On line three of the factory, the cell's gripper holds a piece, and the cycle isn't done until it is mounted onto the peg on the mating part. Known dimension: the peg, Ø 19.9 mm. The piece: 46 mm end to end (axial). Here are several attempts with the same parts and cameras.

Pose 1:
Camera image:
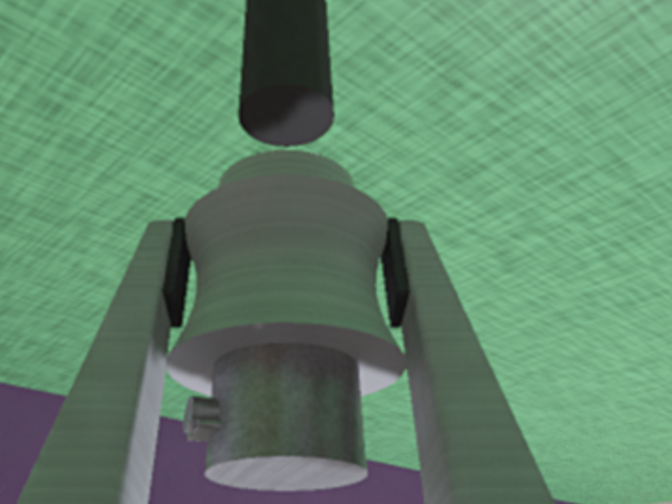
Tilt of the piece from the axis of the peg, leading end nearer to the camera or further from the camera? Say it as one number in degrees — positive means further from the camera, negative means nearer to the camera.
0.0
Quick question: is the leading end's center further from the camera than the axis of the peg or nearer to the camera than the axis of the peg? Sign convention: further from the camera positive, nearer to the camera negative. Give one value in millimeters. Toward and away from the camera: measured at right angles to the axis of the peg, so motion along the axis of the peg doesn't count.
0
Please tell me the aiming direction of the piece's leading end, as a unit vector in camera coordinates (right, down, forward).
[0.00, -0.76, 0.65]

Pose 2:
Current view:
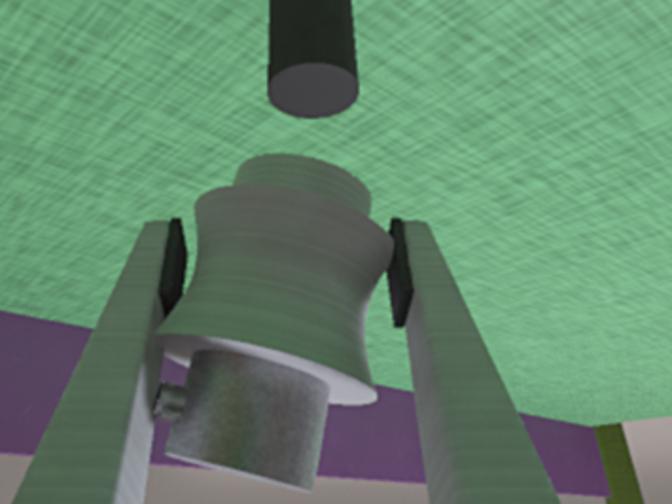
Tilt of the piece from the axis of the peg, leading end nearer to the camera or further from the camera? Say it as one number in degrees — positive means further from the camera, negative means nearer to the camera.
-1.3
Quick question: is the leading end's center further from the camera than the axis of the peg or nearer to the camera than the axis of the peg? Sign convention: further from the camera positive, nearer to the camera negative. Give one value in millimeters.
-5
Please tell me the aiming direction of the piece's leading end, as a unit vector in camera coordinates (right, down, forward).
[0.22, -0.82, 0.53]

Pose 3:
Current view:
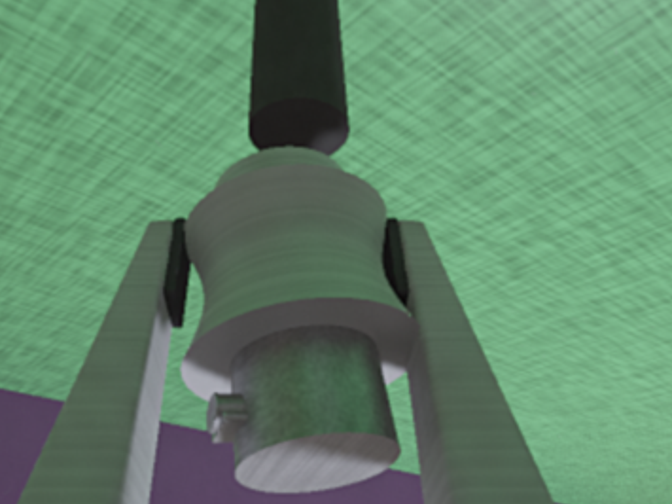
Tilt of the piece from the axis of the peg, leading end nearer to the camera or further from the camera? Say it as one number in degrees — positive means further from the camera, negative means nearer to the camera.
5.9
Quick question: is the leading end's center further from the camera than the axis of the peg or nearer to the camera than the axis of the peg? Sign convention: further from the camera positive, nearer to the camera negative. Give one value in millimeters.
4
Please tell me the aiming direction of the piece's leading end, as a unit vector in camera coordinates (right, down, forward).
[-0.11, -0.68, 0.72]

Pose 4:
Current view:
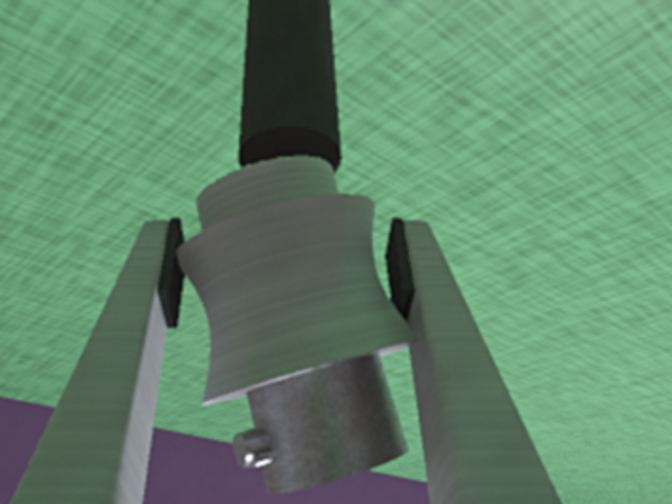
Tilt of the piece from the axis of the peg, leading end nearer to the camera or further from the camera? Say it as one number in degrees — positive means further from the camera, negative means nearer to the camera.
-15.0
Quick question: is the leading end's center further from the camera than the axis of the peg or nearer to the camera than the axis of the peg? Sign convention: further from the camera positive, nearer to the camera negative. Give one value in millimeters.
-1
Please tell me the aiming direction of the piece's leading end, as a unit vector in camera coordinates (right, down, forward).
[-0.26, -0.87, 0.42]

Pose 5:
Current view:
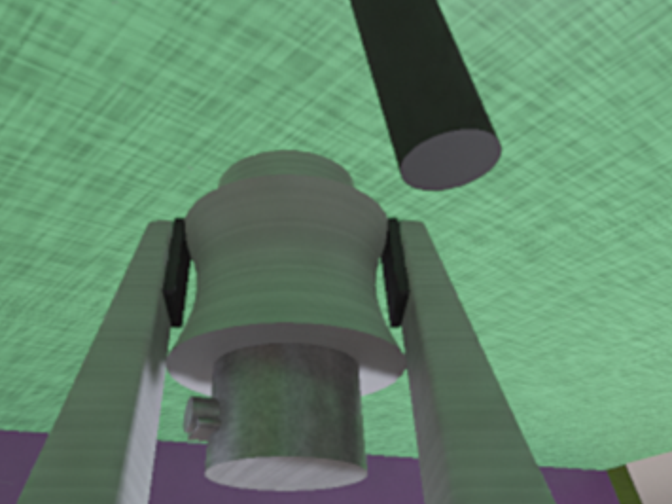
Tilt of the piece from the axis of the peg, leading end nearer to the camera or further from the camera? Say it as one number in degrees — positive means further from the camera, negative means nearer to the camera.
1.9
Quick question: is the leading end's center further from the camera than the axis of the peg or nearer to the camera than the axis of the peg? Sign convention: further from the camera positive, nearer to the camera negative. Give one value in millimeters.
-8
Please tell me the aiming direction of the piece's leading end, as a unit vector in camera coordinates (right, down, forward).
[0.00, -0.76, 0.65]

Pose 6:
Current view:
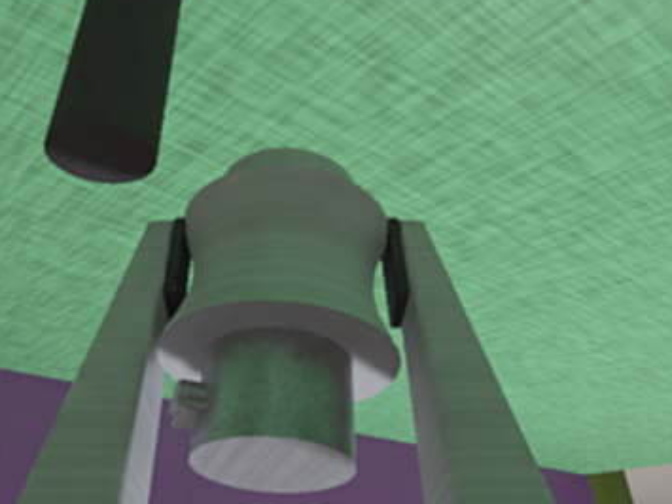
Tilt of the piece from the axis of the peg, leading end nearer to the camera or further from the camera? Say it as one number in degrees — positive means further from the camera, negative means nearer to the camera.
8.4
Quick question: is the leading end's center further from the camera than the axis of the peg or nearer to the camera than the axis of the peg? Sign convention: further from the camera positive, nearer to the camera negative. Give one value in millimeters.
3
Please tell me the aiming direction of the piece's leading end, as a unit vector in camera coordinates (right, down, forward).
[0.05, -0.69, 0.72]

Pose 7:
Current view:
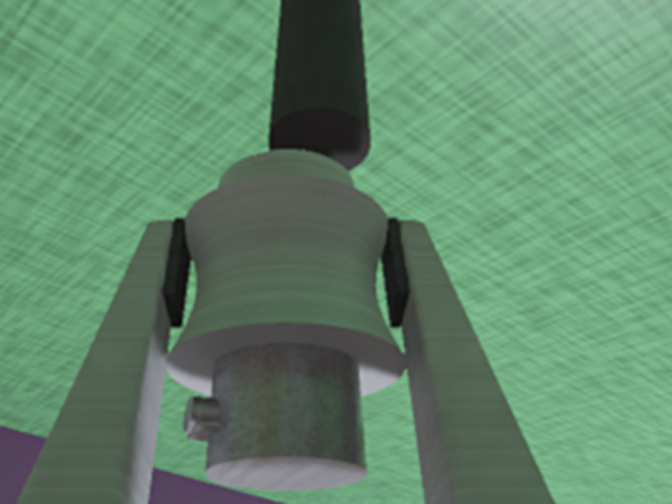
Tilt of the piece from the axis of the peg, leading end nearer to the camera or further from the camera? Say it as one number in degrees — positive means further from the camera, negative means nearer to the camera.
-4.5
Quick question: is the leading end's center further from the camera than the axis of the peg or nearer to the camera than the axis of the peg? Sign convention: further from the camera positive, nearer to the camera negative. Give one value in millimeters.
3
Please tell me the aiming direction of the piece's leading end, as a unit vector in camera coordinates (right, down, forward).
[0.00, -0.76, 0.65]

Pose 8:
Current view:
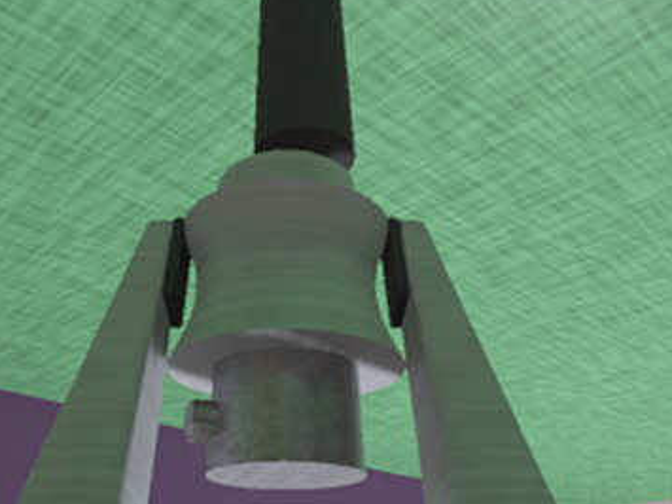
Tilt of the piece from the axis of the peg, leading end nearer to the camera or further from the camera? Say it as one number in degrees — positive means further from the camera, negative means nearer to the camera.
-1.2
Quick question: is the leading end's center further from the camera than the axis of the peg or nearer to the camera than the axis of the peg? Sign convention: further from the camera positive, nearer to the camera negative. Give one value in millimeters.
0
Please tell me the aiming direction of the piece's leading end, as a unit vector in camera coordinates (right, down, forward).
[0.00, -0.78, 0.63]
